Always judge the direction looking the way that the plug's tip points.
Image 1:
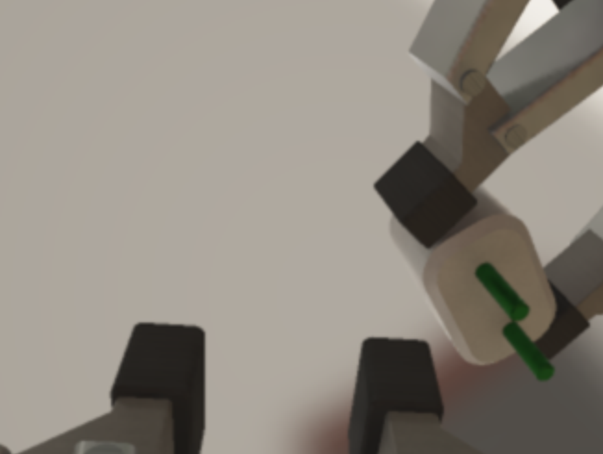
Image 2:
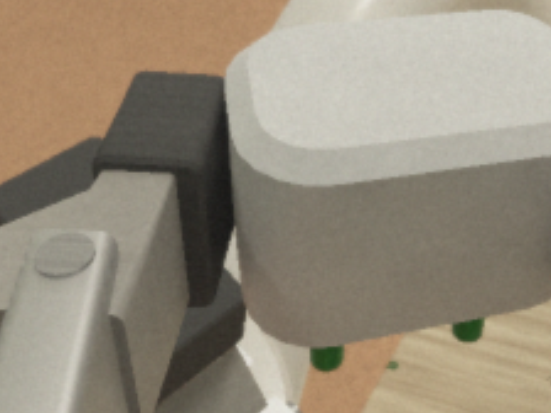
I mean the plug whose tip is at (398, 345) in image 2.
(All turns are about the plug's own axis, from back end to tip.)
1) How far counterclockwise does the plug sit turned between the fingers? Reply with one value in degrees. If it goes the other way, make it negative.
+16
